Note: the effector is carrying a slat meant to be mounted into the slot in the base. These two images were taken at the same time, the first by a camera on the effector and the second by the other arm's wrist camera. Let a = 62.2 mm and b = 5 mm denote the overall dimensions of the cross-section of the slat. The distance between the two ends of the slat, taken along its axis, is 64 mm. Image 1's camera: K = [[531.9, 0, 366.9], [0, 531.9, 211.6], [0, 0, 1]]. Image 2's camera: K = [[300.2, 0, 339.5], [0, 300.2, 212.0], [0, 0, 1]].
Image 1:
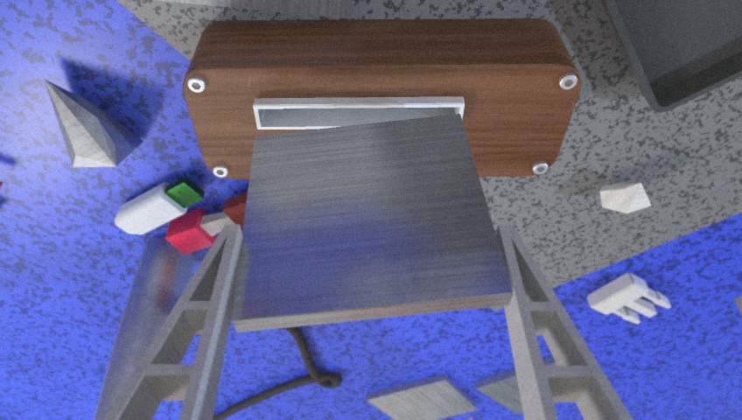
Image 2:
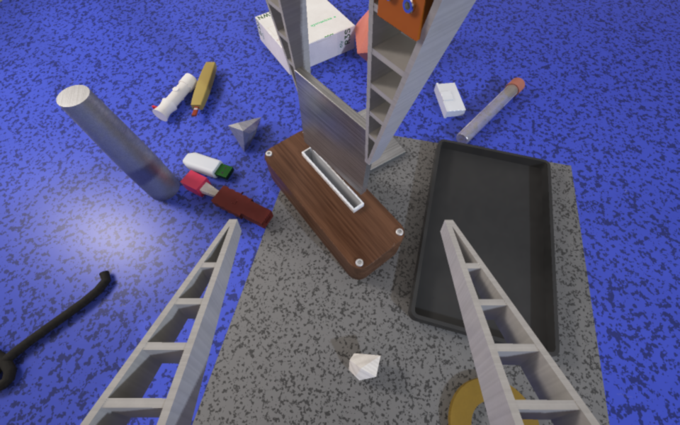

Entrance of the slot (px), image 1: [359, 117]
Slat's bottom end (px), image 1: [357, 130]
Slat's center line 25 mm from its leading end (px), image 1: [362, 188]
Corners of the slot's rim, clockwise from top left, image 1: [257, 108], [460, 107], [457, 125], [261, 127]
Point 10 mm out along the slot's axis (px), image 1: [359, 137]
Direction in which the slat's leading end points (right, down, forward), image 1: [-0.06, -0.73, 0.68]
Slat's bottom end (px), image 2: [334, 165]
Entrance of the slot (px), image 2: [331, 176]
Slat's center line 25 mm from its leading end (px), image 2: [334, 144]
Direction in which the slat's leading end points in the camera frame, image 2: [-0.02, 0.42, 0.91]
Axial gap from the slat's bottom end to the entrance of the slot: 11.0 mm
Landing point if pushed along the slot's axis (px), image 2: [334, 173]
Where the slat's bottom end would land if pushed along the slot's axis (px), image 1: [357, 109]

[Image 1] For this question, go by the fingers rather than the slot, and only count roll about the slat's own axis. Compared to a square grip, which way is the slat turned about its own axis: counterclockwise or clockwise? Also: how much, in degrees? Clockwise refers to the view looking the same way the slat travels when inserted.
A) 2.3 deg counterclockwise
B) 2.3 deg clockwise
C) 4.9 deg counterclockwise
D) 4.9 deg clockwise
C

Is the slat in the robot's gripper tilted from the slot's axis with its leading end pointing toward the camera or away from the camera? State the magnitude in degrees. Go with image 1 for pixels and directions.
0.1 deg toward

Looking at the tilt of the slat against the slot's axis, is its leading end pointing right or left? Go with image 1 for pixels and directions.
Left

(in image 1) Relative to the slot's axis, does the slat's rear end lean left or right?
Right

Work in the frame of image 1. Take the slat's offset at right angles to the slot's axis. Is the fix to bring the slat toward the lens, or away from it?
Away from the lens, 3.2 mm.

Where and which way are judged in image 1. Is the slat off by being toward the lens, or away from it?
Toward the lens, 3.2 mm.

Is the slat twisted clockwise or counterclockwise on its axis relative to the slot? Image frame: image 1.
Counterclockwise

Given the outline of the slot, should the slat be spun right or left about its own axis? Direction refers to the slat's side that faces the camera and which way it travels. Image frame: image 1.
Right
